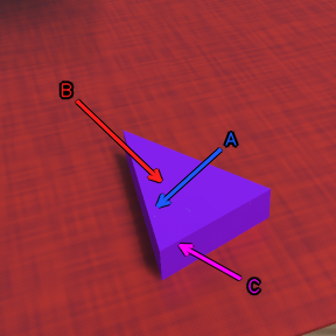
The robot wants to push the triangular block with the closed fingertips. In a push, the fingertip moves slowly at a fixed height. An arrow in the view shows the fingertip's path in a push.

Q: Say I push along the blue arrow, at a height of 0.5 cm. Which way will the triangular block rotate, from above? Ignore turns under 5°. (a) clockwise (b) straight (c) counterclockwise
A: c
